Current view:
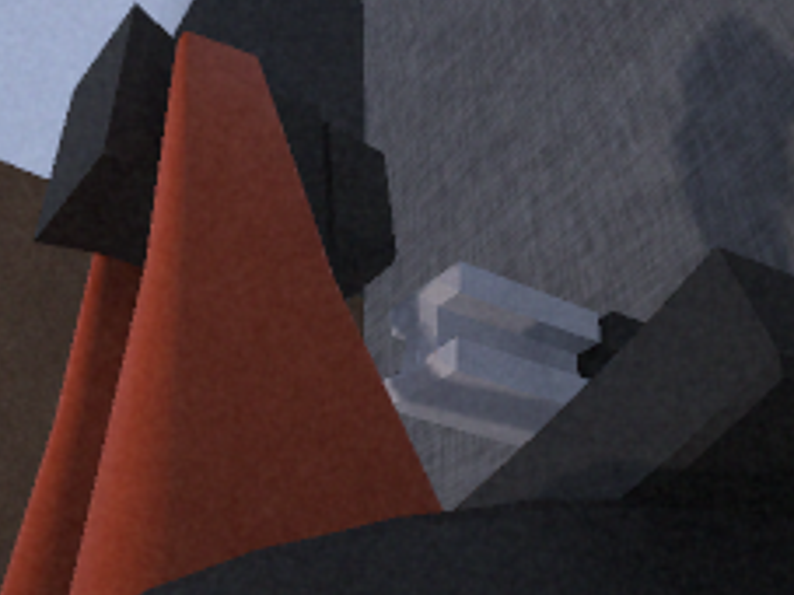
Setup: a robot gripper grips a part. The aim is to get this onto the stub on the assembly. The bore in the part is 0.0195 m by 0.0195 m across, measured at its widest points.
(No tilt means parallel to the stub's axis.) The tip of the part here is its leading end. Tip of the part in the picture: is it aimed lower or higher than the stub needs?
lower
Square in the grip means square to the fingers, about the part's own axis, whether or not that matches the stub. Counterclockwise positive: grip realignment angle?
+6°
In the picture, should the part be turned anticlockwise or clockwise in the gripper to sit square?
anticlockwise
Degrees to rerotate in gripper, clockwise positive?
-6°
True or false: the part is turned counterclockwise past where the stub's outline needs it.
True
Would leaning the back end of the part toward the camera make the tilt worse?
Yes
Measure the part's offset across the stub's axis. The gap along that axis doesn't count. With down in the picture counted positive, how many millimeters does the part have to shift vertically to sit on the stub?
9 mm
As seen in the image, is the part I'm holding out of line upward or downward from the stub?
upward
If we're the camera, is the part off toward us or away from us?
away from us
